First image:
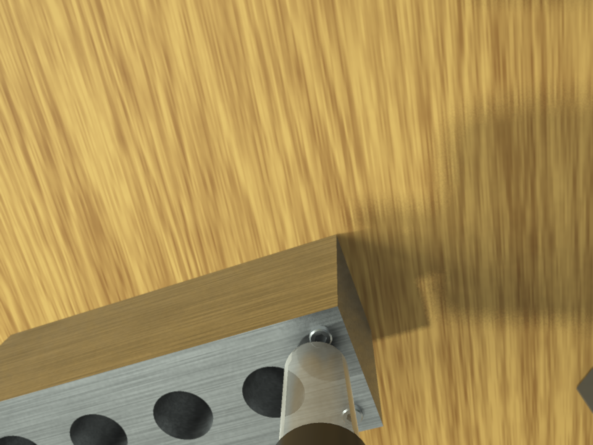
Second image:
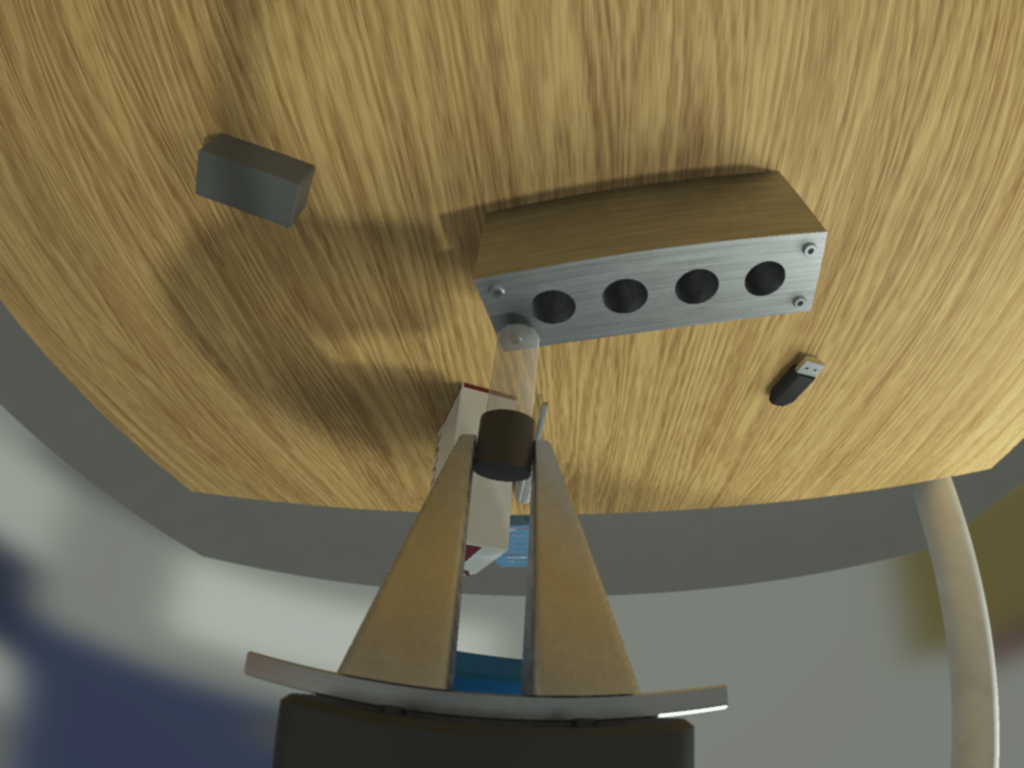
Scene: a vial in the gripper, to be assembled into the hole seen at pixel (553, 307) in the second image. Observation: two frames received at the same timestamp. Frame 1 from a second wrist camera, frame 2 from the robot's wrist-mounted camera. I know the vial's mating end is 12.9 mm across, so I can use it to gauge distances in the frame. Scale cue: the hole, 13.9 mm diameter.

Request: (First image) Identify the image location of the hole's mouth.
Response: (273, 392)
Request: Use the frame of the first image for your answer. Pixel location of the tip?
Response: (316, 368)
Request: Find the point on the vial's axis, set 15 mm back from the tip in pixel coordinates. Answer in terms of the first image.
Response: (318, 411)
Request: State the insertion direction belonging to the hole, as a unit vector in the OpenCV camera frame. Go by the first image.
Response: [0.06, -0.36, 0.93]
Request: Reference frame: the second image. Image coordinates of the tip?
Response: (518, 335)
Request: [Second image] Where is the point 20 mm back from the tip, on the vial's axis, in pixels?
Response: (511, 391)
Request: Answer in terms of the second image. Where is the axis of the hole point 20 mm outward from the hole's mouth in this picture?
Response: (553, 356)
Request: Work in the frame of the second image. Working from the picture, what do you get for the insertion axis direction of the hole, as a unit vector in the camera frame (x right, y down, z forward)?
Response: [0.05, -0.78, 0.62]
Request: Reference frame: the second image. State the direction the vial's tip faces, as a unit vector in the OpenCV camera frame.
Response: [0.11, -0.86, 0.50]
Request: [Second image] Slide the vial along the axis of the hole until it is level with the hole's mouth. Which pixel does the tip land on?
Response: (519, 326)
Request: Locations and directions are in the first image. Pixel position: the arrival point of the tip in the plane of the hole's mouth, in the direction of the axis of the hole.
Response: (316, 357)
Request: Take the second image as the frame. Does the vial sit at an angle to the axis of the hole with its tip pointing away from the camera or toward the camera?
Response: toward
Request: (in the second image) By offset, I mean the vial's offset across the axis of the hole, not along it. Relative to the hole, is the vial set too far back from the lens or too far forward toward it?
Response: Too far back from the lens, 8.6 mm.
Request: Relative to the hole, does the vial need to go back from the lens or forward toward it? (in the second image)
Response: Forward toward the lens, 8.6 mm.
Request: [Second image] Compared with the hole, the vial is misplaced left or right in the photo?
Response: Left
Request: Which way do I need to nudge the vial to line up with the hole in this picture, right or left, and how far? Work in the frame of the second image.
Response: Right, 10.3 mm
